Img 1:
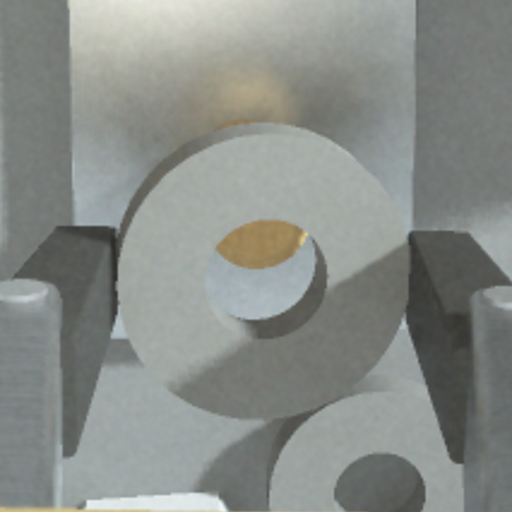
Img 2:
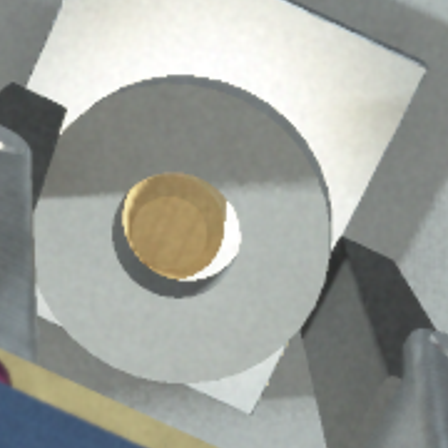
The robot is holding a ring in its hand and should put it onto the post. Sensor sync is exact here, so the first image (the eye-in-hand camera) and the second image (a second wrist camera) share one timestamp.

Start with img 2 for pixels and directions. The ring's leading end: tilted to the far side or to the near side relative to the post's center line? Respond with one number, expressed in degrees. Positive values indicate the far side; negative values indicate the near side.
1
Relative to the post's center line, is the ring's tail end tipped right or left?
left
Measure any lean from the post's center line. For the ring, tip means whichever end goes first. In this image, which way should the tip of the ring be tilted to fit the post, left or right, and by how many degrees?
Left, 5 degrees
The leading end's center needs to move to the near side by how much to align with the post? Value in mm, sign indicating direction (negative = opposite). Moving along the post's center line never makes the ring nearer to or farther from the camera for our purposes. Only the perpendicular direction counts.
-3
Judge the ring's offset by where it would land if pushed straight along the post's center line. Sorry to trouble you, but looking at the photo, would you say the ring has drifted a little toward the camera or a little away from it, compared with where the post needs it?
toward
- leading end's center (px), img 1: (256, 262)
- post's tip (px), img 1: (258, 222)
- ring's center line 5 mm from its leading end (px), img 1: (264, 276)
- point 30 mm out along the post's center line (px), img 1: (283, 313)
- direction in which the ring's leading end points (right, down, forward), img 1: [-0.14, -0.19, 0.97]
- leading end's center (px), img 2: (184, 220)
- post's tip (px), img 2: (169, 232)
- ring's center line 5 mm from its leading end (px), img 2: (177, 232)
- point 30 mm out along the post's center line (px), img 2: (145, 335)
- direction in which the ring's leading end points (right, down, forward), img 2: [0.16, -0.14, 0.98]
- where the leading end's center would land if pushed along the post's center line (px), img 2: (186, 209)
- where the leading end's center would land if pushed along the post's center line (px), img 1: (254, 251)
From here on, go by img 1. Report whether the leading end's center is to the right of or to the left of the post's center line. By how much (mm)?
left, 1 mm
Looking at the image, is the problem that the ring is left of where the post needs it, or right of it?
It's left of it.
